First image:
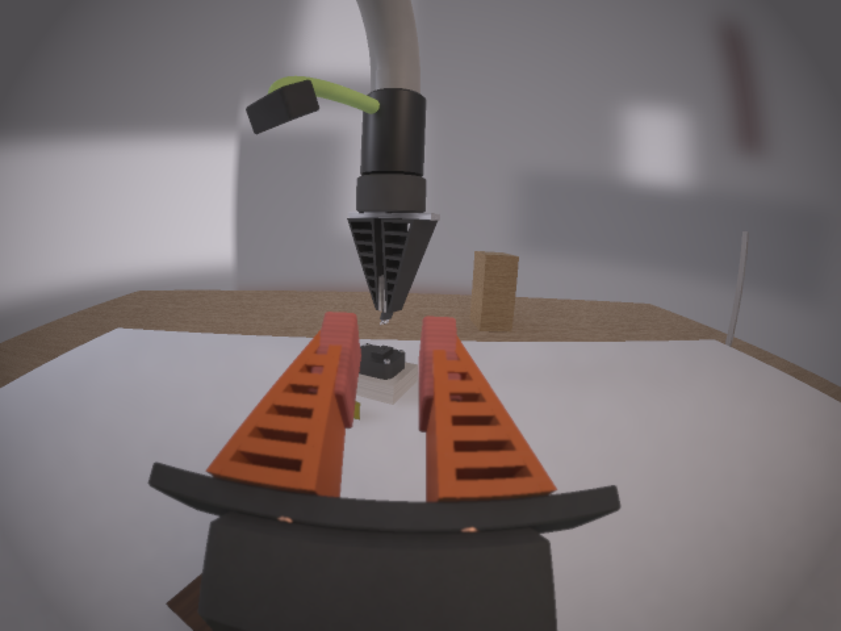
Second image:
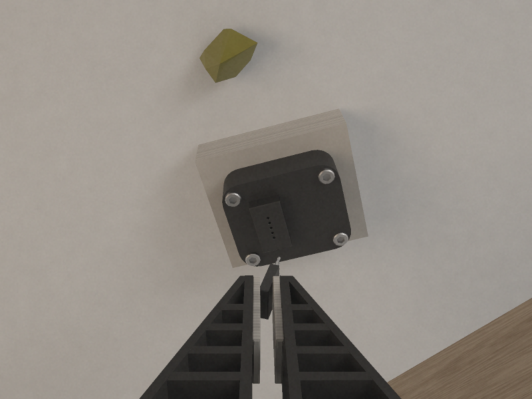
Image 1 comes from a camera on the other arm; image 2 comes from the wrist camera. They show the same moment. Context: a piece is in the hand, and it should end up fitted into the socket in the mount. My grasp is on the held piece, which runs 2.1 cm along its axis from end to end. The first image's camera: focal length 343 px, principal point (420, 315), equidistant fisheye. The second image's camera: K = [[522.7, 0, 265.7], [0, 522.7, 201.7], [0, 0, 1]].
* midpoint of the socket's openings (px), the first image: (382, 349)
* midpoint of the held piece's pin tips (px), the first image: (383, 324)
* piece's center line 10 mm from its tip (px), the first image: (386, 315)
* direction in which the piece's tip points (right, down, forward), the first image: [-0.32, 0.87, 0.36]
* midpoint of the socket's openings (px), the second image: (271, 228)
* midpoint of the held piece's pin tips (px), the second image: (278, 268)
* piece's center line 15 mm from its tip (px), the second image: (268, 293)
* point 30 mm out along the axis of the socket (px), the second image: (274, 269)
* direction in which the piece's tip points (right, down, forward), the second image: [0.28, -0.51, 0.82]
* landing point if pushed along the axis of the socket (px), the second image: (275, 234)
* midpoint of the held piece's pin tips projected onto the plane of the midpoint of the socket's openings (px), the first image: (383, 348)
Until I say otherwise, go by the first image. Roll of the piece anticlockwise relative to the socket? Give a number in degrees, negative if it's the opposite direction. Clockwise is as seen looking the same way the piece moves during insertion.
-15
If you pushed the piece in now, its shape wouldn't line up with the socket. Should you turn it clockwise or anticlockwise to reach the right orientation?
Turn it anticlockwise.
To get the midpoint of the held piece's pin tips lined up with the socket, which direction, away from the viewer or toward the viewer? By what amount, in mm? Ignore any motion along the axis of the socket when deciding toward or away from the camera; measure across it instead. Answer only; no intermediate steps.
3.6 mm toward
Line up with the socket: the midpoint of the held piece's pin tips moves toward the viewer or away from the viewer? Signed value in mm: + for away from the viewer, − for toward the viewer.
-3.6
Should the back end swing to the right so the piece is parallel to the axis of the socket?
no
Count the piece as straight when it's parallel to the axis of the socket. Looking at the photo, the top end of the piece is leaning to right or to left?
right
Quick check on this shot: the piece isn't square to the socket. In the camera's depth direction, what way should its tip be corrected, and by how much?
Toward the camera, 10°
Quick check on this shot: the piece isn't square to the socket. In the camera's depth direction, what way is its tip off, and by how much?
Away from the camera, 10°
